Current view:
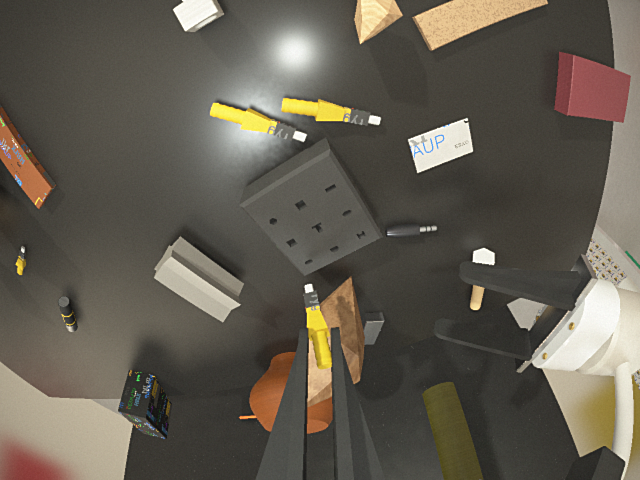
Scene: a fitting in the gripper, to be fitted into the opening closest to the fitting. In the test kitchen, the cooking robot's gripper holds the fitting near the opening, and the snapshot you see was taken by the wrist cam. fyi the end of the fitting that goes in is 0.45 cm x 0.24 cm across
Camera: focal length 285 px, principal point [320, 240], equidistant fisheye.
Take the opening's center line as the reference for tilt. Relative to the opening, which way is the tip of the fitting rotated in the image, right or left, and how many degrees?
Left, 5.3 degrees

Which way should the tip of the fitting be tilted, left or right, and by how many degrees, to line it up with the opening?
Right, 5.3 degrees

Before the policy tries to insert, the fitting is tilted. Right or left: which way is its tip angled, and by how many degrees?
Left, 5.3 degrees

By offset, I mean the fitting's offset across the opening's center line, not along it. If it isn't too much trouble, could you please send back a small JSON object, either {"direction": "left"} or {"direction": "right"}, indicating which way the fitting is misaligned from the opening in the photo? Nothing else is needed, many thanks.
{"direction": "left"}

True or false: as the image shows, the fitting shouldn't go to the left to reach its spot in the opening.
True
